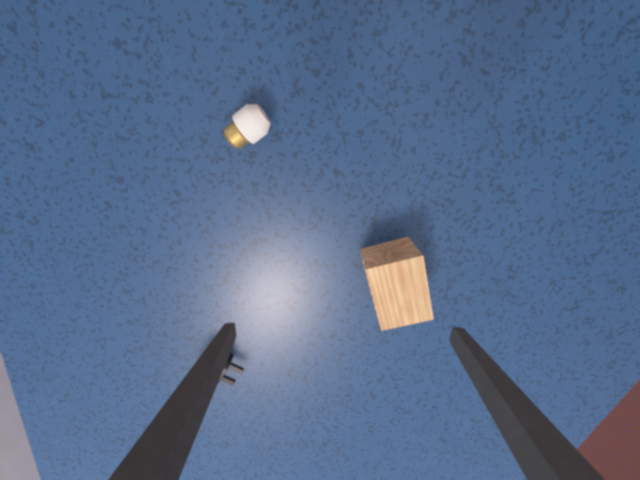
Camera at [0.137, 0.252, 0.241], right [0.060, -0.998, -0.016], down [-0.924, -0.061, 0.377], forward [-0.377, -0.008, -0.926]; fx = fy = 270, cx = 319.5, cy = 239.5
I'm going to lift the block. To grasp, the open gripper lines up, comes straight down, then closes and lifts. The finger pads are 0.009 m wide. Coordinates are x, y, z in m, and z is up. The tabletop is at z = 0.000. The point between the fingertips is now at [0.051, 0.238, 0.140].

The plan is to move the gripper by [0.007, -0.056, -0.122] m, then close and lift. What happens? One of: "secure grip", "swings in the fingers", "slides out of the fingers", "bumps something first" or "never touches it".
never touches it

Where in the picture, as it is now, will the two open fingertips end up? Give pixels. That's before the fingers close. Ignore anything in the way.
[341, 231] and [455, 233]

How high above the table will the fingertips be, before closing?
0.018 m

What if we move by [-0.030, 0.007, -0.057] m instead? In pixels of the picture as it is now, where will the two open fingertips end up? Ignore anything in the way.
[252, 307] and [394, 309]

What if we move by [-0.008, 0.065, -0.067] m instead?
[173, 267] and [315, 269]

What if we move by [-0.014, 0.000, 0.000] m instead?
[237, 351] and [443, 355]

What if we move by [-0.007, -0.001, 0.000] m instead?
[238, 340] and [449, 344]
